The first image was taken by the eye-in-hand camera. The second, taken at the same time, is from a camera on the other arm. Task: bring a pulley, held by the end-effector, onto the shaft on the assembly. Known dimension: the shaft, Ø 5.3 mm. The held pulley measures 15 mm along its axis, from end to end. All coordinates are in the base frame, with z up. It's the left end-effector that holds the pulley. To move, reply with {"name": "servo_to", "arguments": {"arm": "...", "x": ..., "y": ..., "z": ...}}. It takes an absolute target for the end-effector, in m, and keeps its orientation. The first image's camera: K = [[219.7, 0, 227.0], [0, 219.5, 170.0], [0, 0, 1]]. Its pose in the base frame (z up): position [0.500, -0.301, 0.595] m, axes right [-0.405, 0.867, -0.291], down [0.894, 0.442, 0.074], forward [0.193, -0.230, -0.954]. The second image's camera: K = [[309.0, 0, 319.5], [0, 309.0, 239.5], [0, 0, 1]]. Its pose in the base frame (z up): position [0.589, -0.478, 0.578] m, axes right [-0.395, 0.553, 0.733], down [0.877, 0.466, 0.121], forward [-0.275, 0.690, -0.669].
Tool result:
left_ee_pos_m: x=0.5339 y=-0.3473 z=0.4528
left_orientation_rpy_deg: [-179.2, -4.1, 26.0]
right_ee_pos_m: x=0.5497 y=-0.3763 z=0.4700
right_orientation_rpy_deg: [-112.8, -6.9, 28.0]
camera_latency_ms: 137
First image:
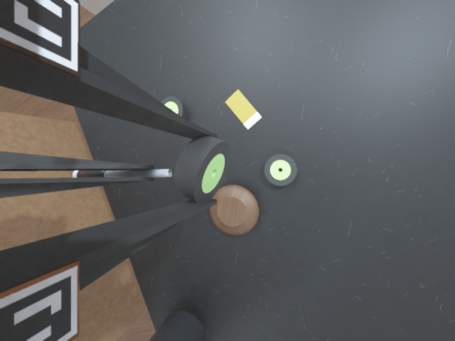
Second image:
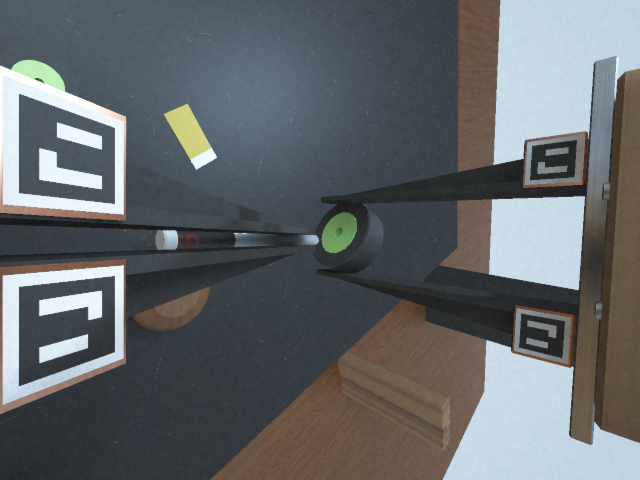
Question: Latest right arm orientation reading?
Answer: [-112.8, -6.9, 28.0]
